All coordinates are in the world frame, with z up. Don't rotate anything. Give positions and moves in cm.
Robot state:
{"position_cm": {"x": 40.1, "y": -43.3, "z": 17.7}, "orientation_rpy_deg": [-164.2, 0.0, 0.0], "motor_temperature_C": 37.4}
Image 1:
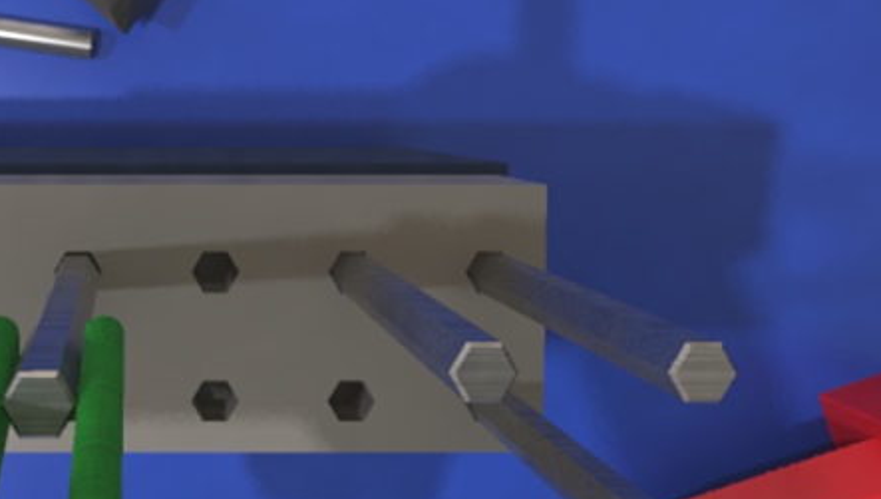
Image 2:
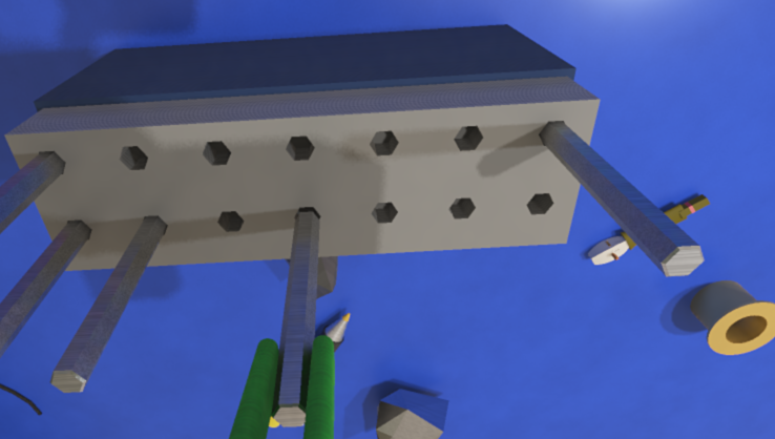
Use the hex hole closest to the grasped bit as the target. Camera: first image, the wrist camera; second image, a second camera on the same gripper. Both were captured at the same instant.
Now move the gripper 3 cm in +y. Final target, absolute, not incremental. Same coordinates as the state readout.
{"x": 40.1, "y": -40.3, "z": 17.7}
